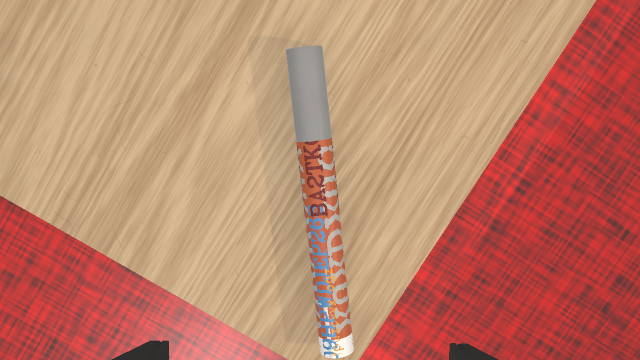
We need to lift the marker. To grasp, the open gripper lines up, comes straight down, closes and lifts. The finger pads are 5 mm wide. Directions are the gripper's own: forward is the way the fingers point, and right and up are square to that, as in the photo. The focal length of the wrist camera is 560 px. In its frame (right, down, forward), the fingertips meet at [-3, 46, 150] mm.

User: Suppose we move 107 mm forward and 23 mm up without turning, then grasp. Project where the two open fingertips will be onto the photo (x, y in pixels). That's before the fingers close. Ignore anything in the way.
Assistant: [229, 195] and [395, 197]

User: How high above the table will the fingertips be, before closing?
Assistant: 8 mm

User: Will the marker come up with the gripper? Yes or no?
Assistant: Yes

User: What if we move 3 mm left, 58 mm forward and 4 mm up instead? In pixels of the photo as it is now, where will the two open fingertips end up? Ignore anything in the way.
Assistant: [201, 268] and [403, 270]

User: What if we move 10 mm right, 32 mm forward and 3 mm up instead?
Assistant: [223, 297] and [455, 299]

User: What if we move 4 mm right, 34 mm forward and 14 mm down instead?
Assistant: [207, 343] and [433, 346]
